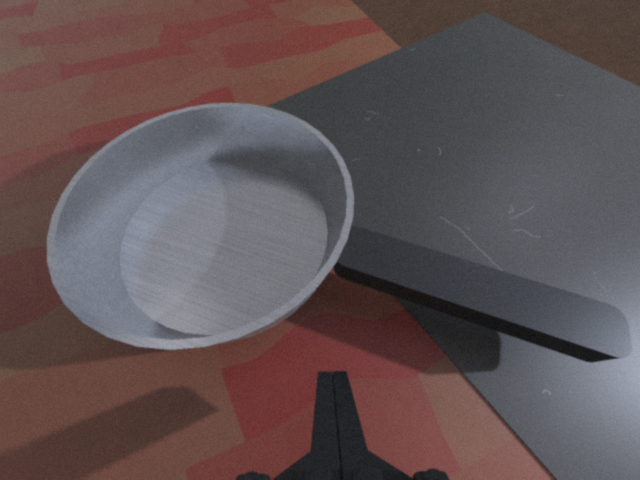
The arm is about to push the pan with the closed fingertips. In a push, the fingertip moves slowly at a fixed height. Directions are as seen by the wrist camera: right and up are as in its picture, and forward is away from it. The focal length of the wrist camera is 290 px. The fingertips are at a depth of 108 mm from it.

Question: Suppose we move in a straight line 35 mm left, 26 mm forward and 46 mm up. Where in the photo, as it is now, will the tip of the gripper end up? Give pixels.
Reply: [255, 257]

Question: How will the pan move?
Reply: It slides along with almost no turn.
